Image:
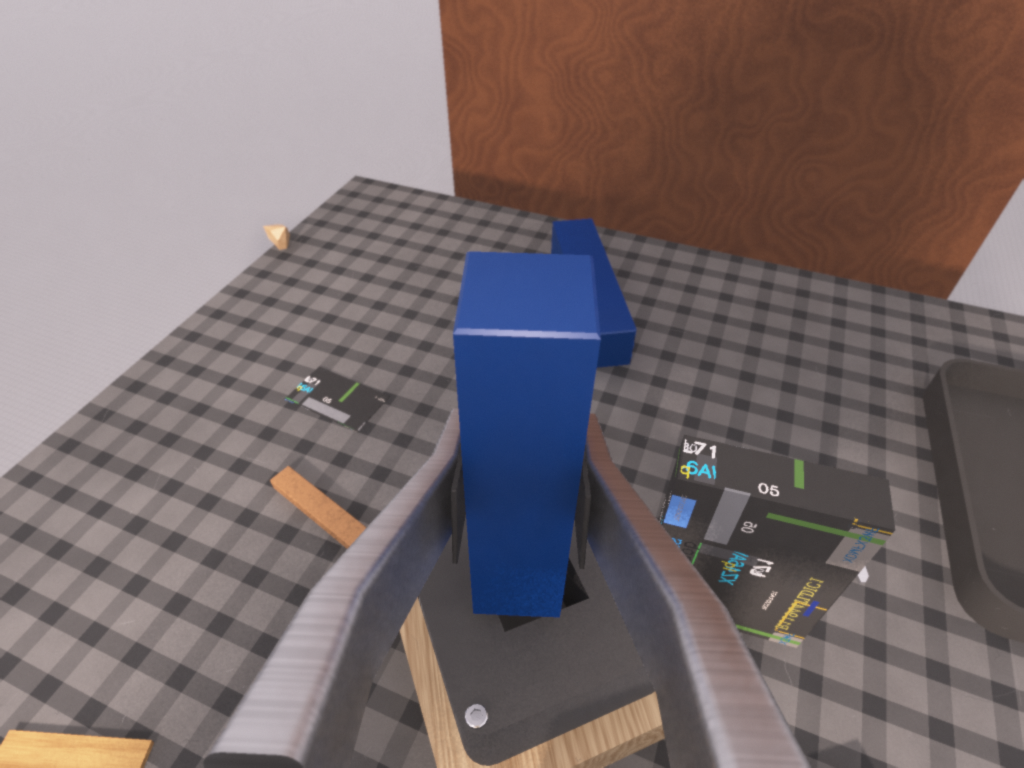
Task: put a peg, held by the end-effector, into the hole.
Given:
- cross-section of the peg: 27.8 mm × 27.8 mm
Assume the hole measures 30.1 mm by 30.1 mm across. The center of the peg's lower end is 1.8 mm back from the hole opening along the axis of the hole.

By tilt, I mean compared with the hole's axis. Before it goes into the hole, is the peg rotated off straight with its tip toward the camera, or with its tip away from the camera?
It's rotated with its tip toward the camera.
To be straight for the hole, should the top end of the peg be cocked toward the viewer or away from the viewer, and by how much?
Toward the viewer, 1.6°
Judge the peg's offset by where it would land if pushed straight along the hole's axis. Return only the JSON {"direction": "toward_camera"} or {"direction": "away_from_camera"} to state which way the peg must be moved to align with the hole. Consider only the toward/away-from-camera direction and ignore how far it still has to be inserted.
{"direction": "away_from_camera"}
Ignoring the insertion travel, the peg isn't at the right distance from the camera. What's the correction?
Move it farther from the camera.
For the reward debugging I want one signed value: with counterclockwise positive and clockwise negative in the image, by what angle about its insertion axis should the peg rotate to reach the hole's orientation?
24.0°
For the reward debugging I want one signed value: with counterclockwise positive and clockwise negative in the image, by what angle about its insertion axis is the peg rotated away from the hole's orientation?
-24.0°
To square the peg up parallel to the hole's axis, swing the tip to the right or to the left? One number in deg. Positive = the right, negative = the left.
1.1
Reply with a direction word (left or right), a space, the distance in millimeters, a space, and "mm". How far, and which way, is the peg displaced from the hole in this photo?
left 4.1 mm
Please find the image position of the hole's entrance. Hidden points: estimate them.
[529, 574]
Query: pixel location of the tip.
[517, 576]
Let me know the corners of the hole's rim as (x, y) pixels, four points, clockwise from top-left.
[473, 552], [552, 524], [589, 598], [504, 632]
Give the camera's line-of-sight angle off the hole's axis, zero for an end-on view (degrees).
26.6°
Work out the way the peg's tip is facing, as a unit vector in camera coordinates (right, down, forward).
[-0.01, 0.71, 0.70]
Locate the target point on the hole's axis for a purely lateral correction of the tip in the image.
[530, 572]
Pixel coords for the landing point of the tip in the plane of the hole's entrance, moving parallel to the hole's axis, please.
[517, 579]
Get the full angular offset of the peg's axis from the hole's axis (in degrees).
1.9°
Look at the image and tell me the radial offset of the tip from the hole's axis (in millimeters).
4.4 mm
